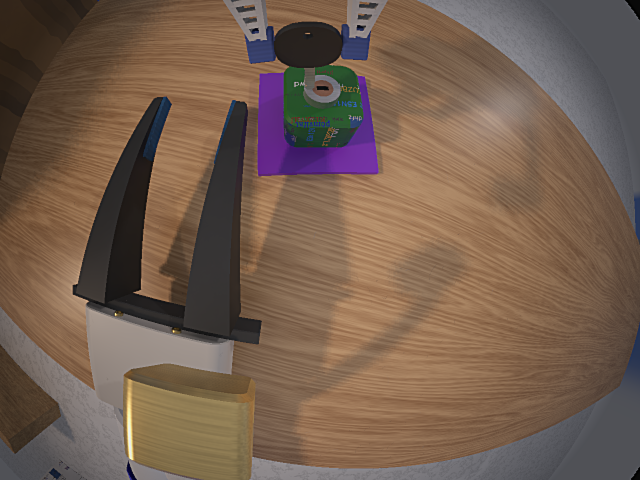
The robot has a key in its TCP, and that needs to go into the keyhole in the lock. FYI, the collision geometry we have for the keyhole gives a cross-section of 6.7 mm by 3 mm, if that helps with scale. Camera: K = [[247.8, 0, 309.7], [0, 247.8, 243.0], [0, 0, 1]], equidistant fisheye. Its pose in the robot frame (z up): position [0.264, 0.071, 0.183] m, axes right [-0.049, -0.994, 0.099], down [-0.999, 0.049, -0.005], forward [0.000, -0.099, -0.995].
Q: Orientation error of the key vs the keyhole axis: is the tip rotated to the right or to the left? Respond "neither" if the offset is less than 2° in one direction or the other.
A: Right
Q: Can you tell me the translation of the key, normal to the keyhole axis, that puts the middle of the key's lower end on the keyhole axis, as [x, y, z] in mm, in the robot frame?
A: [1.6, -7.9, 0.0]
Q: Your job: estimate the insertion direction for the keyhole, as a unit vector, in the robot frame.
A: [0.00, 0.00, -1.00]
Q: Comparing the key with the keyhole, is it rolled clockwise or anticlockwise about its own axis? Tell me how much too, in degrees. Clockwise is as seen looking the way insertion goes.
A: Hard to tell from this view: somewhere between 14° clockwise and 15° anticlockwise. A closer look or another angle would help.
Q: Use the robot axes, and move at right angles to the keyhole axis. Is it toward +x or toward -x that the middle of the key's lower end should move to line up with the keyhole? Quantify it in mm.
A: +x, 1.6 mm
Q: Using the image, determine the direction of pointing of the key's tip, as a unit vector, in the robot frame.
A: [0.05, -0.10, -0.99]
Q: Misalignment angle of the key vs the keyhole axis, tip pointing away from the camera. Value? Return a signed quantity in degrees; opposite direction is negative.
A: 4
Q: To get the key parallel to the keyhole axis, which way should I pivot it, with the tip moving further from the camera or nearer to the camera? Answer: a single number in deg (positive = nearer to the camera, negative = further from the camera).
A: 4
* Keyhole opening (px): [322, 88]
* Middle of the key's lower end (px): [308, 88]
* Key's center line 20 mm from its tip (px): [308, 67]
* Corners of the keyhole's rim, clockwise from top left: [316, 85], [328, 86], [328, 90], [316, 90]
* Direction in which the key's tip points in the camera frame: [0.00, -0.05, 1.00]
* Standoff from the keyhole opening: 1.5 mm
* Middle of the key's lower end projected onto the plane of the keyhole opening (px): [308, 90]
